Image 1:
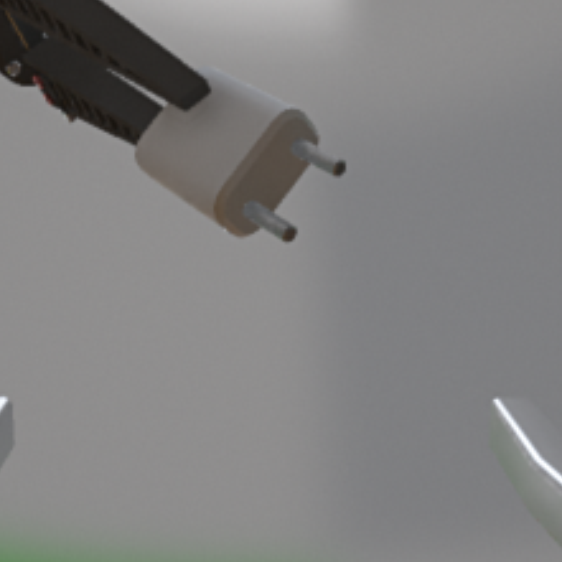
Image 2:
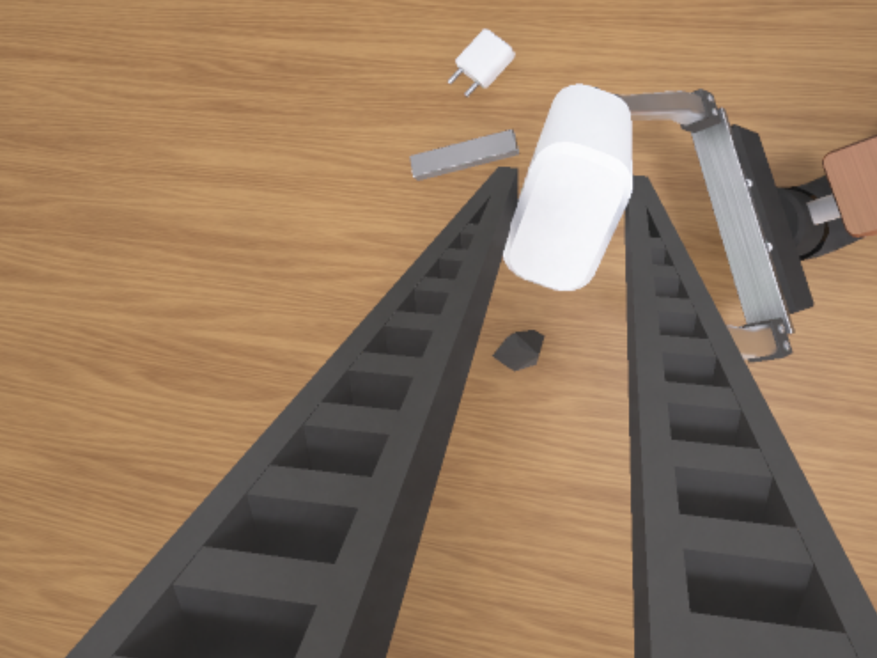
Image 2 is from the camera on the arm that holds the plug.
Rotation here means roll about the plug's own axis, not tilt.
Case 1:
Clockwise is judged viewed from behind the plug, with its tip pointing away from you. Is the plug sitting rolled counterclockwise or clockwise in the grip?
Clockwise
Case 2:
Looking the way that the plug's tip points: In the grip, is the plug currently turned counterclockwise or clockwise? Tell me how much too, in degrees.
Clockwise, 17.4°
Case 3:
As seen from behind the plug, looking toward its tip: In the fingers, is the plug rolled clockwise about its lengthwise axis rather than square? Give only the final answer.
Yes
